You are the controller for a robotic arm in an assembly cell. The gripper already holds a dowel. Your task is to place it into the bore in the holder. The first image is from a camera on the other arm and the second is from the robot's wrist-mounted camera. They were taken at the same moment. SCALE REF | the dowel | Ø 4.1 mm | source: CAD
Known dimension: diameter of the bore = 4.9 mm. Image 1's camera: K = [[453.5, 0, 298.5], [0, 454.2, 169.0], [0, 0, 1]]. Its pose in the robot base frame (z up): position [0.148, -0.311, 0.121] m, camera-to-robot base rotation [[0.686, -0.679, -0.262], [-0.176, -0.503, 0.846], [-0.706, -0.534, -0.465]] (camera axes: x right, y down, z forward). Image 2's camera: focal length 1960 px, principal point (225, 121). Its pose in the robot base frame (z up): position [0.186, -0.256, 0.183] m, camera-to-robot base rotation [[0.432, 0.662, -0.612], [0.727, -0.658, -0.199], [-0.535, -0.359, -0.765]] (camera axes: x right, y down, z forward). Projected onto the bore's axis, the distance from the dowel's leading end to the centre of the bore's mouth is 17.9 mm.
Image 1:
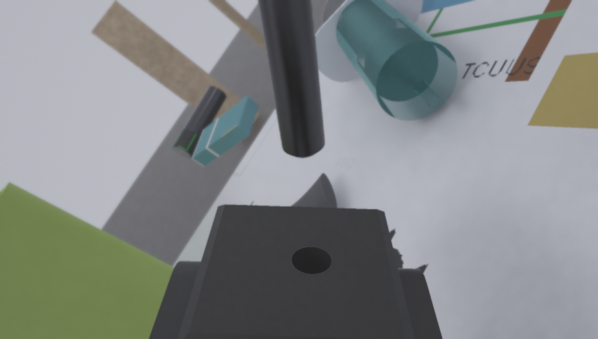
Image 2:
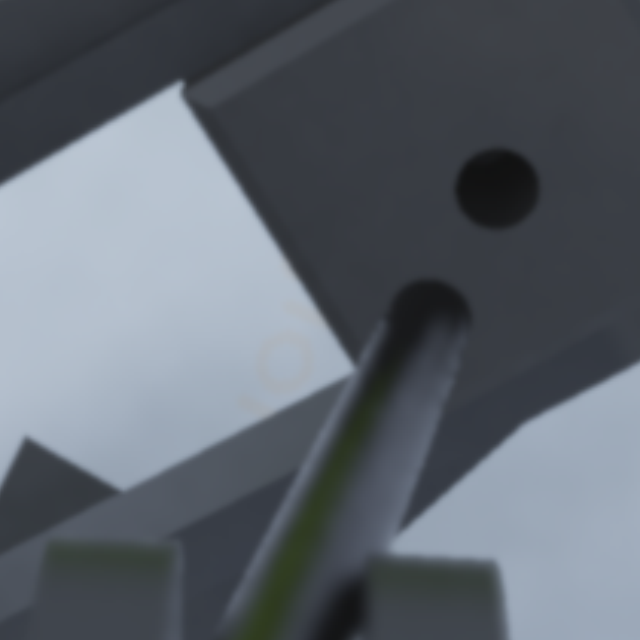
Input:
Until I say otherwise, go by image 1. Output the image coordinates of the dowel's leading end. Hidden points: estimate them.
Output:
(304, 148)
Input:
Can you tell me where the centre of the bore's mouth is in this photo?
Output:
(311, 259)
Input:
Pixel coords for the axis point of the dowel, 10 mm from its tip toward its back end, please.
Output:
(291, 48)
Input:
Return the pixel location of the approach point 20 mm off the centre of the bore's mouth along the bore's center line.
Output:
(318, 109)
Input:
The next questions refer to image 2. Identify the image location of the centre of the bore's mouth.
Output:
(497, 189)
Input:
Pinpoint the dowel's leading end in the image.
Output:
(431, 315)
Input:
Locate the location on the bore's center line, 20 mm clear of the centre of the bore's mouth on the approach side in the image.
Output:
(534, 306)
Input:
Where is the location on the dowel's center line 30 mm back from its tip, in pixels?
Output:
(315, 573)
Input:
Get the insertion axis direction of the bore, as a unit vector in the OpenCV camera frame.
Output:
[0.05, -0.24, 0.97]
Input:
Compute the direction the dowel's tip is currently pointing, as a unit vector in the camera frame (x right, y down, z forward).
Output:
[0.23, -0.20, 0.95]
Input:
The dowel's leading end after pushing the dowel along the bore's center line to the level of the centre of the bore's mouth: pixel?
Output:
(414, 209)
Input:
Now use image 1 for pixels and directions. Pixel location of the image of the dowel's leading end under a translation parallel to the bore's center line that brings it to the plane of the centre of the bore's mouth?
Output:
(299, 287)
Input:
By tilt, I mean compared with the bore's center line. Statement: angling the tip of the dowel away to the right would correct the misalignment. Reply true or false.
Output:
false
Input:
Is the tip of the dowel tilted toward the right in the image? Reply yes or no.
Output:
yes
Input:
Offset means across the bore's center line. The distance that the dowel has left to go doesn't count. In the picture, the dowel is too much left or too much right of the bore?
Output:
Too much left
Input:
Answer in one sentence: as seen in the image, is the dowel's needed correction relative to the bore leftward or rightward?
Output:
Its needed correction is rightward.
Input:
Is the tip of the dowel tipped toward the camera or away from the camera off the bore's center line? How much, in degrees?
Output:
away, 8°
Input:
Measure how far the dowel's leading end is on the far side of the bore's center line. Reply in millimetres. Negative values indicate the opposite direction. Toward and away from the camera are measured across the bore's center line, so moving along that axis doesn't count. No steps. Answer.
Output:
-4.7
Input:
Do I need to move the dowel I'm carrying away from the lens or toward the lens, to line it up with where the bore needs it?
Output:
I need to move it away from the lens.
